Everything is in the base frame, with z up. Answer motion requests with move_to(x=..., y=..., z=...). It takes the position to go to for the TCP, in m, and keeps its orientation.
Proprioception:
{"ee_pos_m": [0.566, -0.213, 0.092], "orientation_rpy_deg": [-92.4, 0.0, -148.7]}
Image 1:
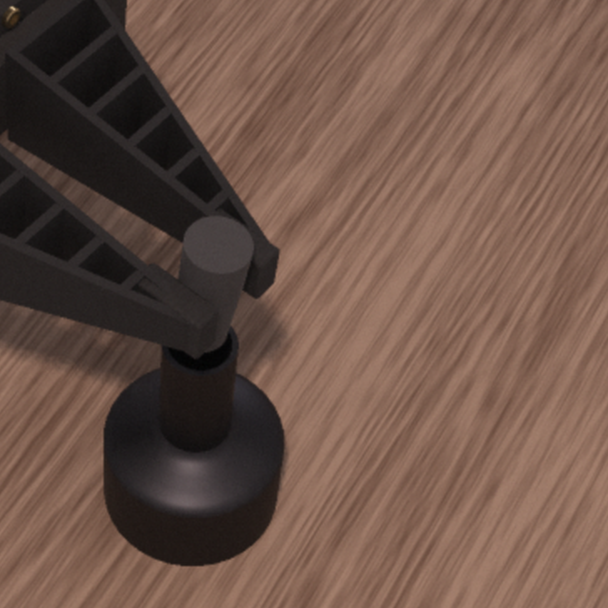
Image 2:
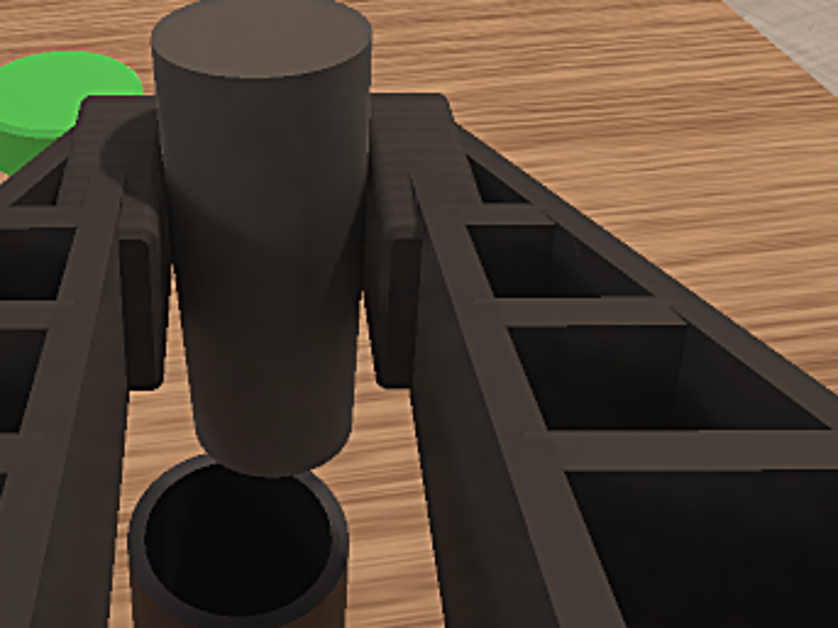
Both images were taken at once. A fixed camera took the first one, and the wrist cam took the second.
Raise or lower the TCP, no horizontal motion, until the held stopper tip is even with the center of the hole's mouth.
move_to(x=0.566, y=-0.213, z=0.082)
